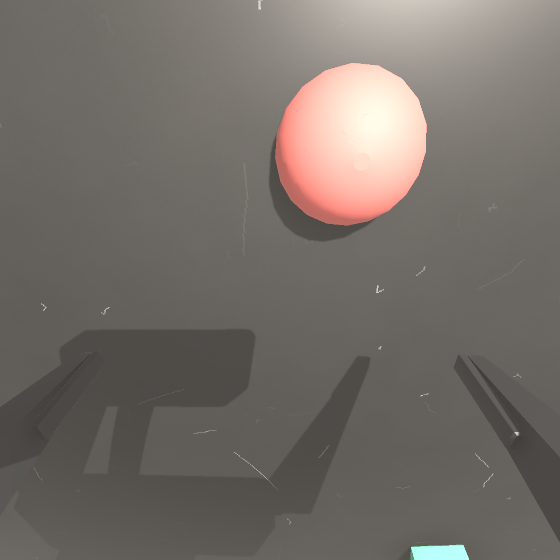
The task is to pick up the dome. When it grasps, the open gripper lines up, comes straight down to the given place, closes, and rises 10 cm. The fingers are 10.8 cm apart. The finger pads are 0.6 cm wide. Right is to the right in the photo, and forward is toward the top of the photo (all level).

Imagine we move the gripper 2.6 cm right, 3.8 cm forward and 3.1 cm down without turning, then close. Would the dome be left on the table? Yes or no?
Yes
